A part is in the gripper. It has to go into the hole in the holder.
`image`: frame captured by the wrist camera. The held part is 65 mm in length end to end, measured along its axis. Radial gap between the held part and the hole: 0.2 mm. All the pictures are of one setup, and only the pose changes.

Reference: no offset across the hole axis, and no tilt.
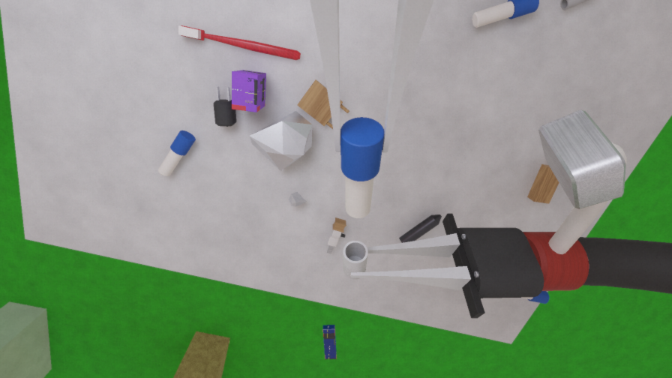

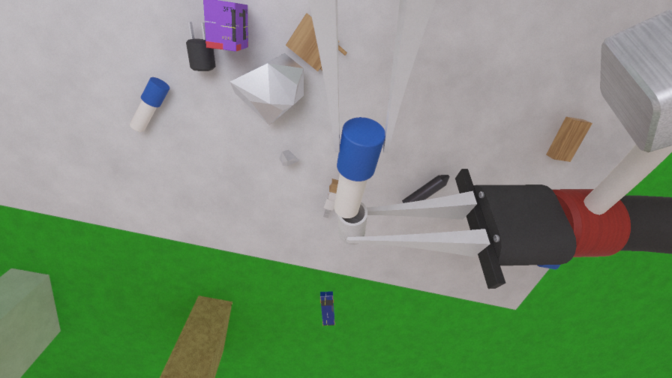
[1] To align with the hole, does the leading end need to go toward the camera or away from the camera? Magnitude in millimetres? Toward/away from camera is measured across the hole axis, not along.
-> 1 mm away
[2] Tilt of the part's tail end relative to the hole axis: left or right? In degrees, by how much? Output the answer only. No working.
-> 7° right
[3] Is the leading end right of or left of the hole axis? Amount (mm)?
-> 4 mm left
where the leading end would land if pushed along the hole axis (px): (346, 213)
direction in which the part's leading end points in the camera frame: [-0.11, 0.62, 0.78]
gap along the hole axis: 6 mm

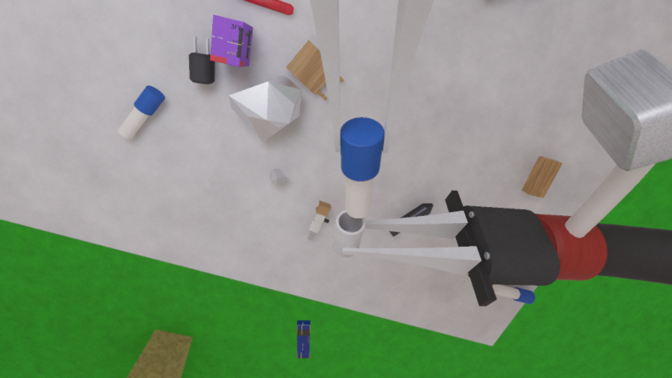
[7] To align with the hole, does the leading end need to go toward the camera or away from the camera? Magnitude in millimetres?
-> 3 mm toward
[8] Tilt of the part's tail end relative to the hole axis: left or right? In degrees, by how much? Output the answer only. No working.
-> 5° left
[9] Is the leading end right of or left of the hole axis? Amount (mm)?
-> 3 mm right
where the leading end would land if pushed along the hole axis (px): (355, 218)
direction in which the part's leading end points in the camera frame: [0.02, 0.62, 0.79]
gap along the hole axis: 11 mm

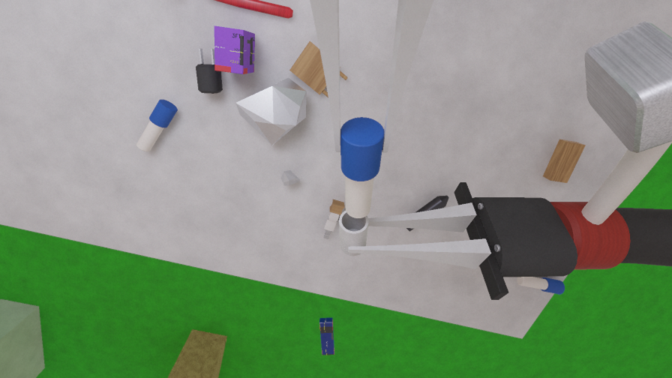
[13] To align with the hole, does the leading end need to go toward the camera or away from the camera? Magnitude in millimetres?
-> 2 mm toward
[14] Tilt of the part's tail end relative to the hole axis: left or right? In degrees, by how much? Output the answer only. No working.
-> 0°
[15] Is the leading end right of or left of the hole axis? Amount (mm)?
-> 2 mm right
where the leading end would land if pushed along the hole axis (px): (357, 218)
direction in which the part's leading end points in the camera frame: [0.02, 0.62, 0.79]
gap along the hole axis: 11 mm

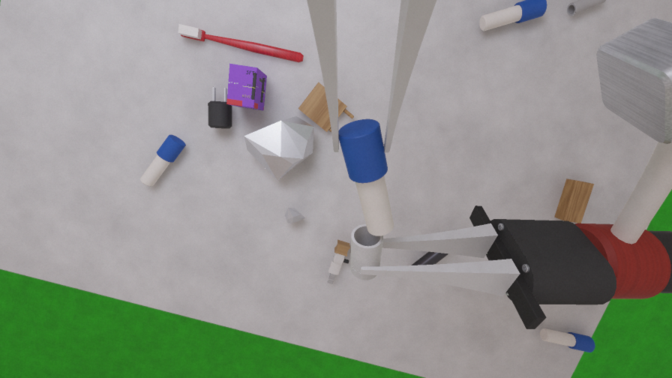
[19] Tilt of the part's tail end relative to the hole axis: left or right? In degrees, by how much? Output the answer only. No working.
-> 14° left
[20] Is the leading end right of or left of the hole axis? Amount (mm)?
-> 8 mm right
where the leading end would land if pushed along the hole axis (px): (379, 236)
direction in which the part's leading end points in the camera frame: [0.25, 0.81, 0.53]
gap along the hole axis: 7 mm

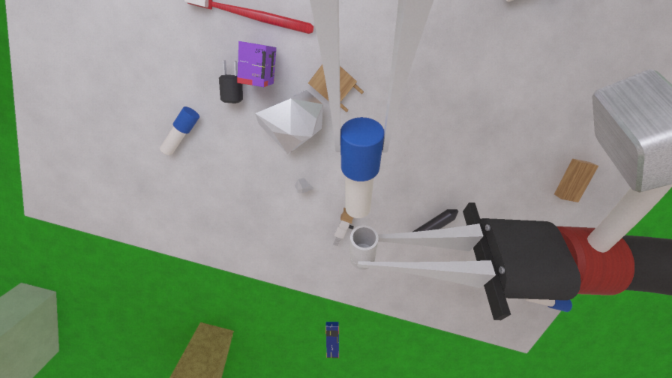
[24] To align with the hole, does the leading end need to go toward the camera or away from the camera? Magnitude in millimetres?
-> 5 mm toward
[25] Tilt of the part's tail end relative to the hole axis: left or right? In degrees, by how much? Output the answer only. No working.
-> 0°
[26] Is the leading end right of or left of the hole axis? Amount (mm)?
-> 6 mm left
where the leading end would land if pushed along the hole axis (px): (356, 231)
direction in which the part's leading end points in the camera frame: [0.02, 0.62, 0.79]
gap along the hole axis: 28 mm

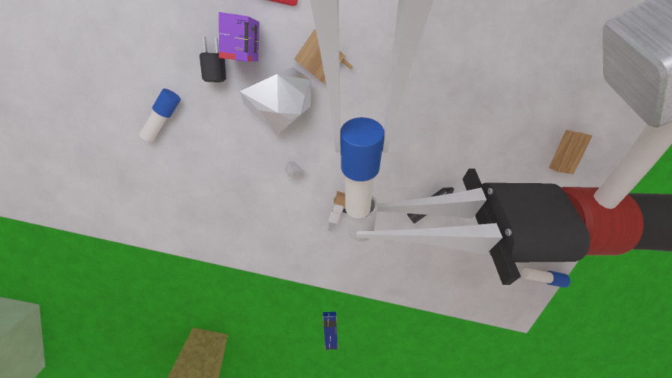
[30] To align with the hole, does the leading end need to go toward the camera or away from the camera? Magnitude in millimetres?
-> 5 mm away
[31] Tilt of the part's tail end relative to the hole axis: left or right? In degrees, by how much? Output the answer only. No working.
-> 0°
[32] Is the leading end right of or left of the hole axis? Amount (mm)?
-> 3 mm left
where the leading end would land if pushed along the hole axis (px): (357, 210)
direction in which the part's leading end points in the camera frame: [0.02, 0.62, 0.79]
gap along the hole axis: 2 mm

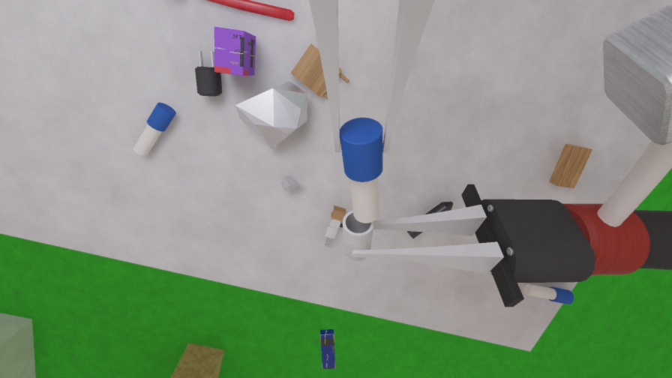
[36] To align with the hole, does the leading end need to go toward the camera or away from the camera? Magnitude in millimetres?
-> 5 mm toward
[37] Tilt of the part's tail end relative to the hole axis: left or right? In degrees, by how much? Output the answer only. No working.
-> 5° left
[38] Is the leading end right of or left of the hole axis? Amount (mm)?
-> 5 mm right
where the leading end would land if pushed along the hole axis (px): (365, 216)
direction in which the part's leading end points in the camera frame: [0.11, 0.67, 0.73]
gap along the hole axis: 3 mm
